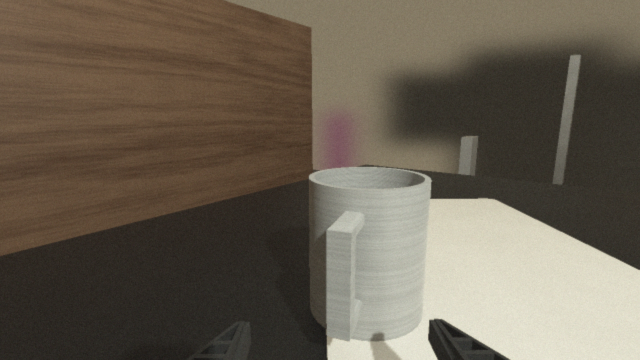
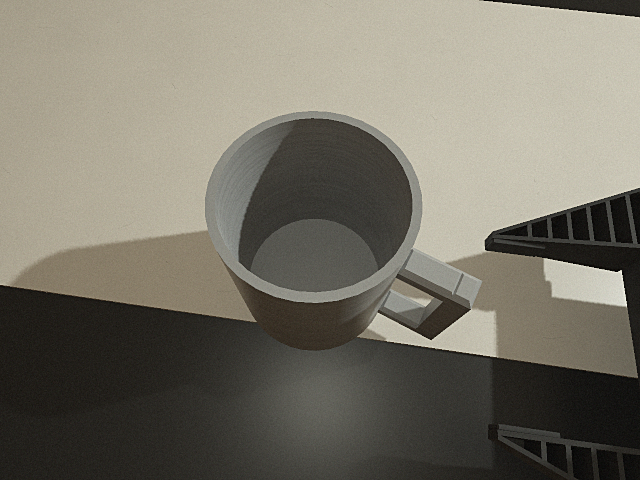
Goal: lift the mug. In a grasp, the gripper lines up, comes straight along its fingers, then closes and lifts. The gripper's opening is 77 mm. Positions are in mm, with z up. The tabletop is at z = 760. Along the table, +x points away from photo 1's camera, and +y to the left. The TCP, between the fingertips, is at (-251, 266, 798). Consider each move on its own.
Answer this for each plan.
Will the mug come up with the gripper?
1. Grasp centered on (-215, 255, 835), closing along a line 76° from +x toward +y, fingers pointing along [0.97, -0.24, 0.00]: Yes.
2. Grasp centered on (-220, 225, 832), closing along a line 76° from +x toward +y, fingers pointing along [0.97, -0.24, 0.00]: No.
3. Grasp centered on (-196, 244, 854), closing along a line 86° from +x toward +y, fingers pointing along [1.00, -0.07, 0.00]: No.
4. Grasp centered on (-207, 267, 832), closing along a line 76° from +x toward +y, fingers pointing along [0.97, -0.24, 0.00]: Yes.
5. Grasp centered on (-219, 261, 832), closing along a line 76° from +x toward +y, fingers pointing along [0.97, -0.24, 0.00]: Yes.
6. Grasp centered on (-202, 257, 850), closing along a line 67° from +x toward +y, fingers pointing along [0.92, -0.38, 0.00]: No.
